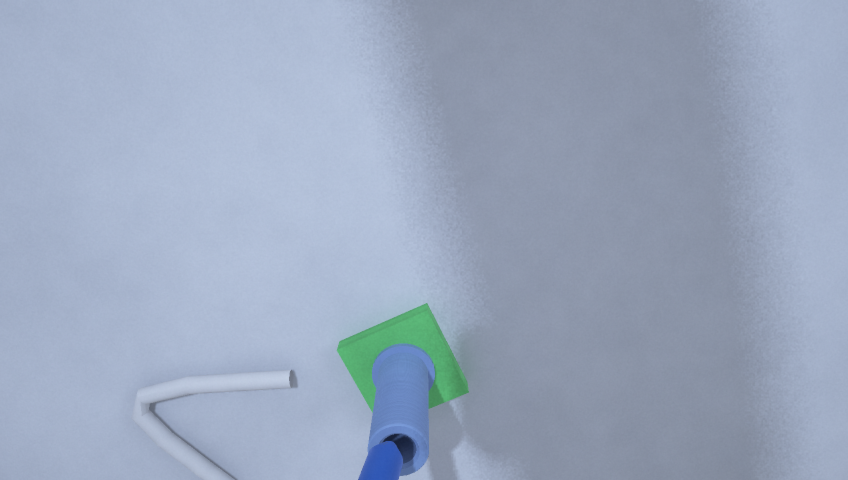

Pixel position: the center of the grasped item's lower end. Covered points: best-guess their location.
(389, 447)

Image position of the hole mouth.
(398, 451)

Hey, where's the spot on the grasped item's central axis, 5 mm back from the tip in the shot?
(385, 460)

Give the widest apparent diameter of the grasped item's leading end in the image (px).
15

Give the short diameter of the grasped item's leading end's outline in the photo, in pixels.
13

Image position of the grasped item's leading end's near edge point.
(389, 440)

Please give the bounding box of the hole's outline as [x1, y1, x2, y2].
[380, 435, 416, 466]

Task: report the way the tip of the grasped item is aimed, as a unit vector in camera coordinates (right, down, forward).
[0.14, -0.24, 0.96]

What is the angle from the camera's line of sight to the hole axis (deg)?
37

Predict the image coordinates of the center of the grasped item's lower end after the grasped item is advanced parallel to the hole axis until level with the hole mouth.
(389, 443)

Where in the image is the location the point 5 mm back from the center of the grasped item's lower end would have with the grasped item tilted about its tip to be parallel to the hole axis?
(388, 461)

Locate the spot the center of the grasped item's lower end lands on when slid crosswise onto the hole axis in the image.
(398, 455)

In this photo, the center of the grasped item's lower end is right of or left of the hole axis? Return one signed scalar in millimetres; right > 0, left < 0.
-2.2

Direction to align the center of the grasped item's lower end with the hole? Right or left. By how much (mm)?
2.2 mm right

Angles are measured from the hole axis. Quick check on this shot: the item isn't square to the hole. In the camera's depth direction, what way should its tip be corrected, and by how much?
Toward the camera, 3°

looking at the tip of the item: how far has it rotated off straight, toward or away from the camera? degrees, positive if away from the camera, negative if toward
+3°

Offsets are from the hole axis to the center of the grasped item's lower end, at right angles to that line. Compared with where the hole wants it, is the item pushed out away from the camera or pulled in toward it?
Pulled in

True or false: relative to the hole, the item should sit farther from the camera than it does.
True

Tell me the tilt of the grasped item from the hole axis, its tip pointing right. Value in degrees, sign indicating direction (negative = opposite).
8

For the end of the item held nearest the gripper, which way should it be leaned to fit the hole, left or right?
right
